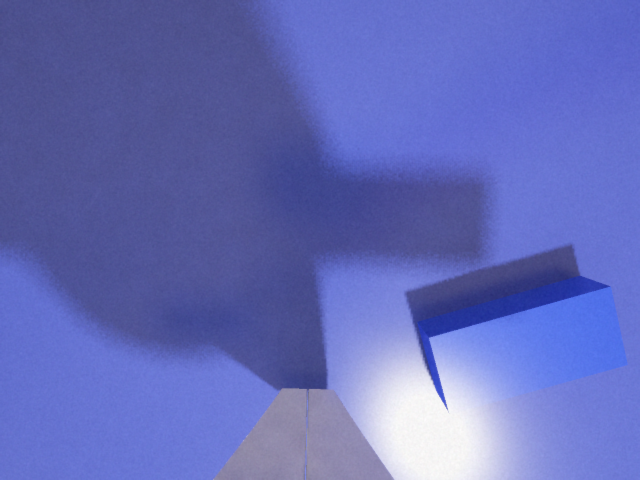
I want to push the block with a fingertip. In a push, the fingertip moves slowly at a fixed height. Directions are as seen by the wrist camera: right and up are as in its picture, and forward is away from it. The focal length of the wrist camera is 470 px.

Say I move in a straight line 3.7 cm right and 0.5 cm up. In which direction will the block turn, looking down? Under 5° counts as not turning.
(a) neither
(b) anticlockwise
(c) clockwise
b
